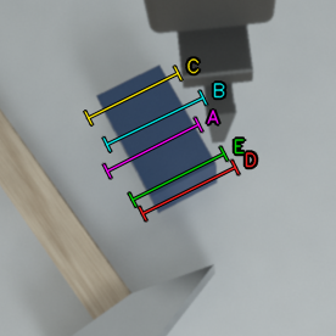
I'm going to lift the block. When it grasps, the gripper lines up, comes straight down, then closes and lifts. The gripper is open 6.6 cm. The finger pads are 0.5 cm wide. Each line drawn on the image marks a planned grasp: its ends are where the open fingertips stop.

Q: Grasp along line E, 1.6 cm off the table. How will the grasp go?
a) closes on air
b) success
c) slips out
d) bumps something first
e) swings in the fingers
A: b
